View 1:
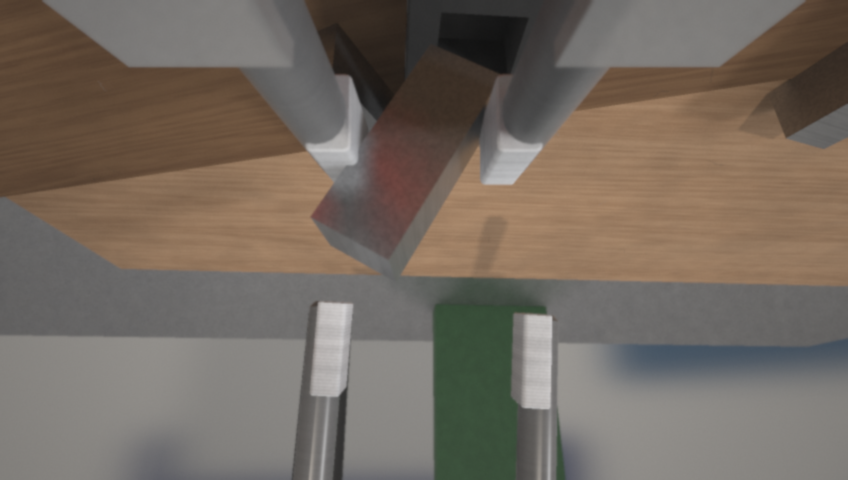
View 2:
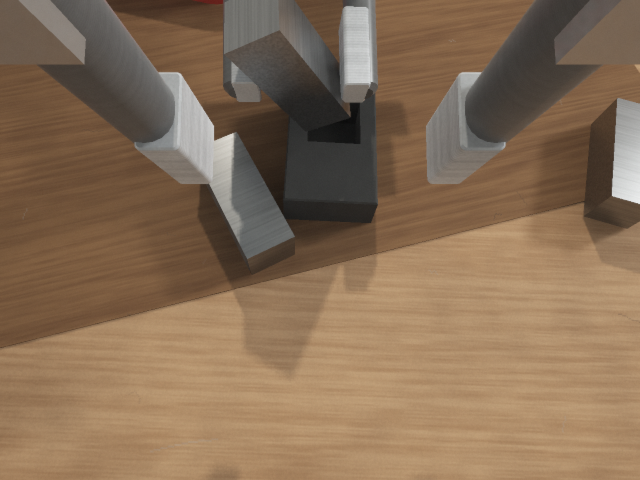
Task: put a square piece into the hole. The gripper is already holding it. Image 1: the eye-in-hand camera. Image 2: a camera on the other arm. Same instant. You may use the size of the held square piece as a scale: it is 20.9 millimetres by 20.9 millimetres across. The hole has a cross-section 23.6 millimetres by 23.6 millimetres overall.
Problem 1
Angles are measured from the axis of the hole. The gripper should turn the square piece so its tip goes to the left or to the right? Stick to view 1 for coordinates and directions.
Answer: So the tip goes to the left.
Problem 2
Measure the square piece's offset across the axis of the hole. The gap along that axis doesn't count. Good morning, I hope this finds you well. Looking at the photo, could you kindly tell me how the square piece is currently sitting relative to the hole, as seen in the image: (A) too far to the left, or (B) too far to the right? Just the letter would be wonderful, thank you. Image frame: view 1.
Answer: A
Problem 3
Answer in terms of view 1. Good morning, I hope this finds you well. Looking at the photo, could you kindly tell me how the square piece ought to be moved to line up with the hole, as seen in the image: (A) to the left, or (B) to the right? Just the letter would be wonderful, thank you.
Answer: B
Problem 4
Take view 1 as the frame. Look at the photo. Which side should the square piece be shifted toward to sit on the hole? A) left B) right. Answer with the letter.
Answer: B
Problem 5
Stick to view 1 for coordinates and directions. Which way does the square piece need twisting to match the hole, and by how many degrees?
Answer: Clockwise, 4°
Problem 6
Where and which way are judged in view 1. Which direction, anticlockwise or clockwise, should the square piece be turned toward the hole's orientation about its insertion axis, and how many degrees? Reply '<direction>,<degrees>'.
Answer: clockwise,4
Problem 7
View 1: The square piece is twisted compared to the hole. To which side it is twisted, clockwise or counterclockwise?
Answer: Counterclockwise
